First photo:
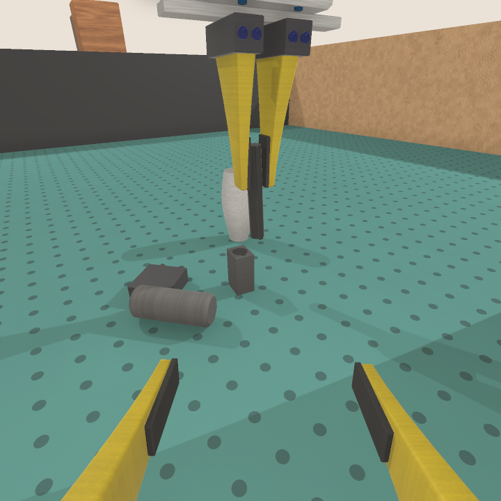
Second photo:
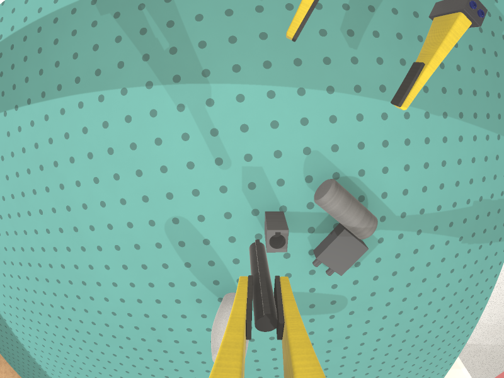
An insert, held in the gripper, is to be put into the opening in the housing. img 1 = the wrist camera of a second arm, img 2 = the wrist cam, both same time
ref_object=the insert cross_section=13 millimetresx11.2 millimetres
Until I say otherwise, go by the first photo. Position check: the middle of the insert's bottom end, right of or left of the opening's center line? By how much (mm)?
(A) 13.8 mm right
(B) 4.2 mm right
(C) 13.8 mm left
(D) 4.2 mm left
A
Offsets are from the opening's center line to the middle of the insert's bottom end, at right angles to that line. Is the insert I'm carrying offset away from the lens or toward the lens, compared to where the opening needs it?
It's offset away from the lens.
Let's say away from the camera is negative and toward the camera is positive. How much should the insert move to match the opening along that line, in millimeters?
+6.0 mm
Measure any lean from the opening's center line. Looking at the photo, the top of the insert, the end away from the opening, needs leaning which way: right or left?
right
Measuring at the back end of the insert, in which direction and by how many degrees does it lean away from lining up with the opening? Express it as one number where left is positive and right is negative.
+2°
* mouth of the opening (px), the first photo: (240, 251)
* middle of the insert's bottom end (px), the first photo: (257, 235)
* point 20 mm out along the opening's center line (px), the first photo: (239, 228)
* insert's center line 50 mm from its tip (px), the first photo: (254, 173)
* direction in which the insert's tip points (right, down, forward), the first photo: [0.05, 0.87, 0.49]
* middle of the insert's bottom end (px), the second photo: (257, 248)
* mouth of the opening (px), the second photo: (277, 241)
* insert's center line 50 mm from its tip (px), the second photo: (263, 296)
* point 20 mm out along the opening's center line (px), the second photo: (280, 256)
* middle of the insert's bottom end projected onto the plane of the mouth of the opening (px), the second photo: (256, 241)
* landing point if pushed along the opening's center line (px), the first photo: (257, 247)
